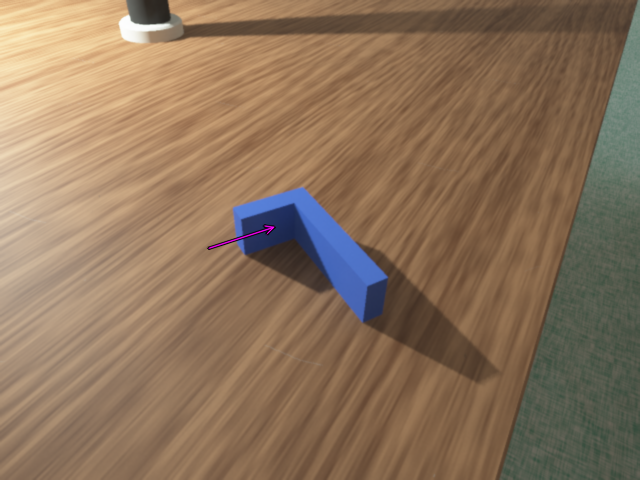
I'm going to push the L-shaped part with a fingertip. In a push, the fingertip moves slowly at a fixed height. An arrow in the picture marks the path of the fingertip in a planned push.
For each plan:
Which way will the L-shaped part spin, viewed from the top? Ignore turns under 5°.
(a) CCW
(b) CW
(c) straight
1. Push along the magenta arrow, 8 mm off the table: b
